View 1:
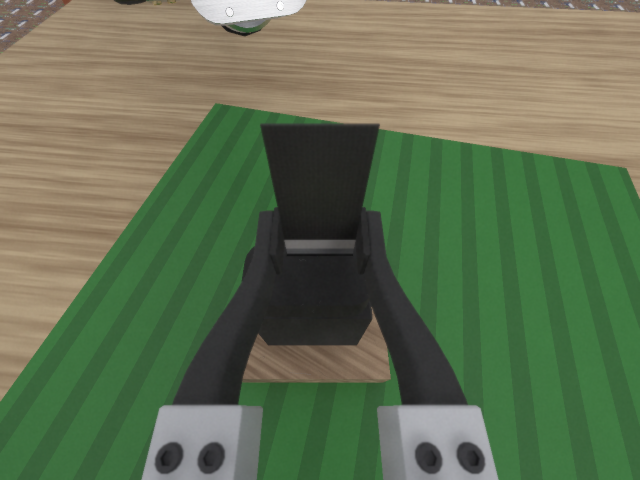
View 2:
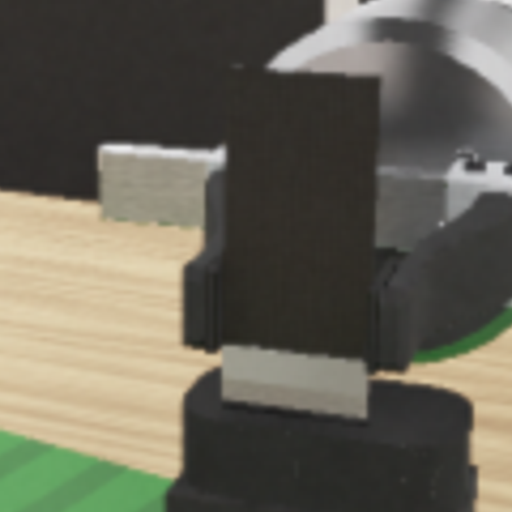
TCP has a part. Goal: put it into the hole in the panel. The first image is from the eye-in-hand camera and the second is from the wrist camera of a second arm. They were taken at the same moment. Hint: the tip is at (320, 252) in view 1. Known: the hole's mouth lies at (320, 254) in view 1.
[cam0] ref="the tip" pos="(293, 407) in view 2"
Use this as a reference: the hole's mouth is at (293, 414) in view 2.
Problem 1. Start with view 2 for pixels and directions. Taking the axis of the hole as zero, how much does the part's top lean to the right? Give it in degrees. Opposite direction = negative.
0
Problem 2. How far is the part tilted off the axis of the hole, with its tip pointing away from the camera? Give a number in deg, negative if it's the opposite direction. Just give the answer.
0
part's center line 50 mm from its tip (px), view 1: (320, 152)
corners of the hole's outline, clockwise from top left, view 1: (287, 252), (352, 252), (353, 255), (286, 255)
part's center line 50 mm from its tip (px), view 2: (300, 119)
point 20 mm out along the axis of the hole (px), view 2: (296, 304)
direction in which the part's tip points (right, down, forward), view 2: [-0.01, 0.95, 0.32]
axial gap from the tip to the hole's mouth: 1 mm
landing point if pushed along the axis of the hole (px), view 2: (293, 414)
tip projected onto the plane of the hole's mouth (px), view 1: (320, 254)
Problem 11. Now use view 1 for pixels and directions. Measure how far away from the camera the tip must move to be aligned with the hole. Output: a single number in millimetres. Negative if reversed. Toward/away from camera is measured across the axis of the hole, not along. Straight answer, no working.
0
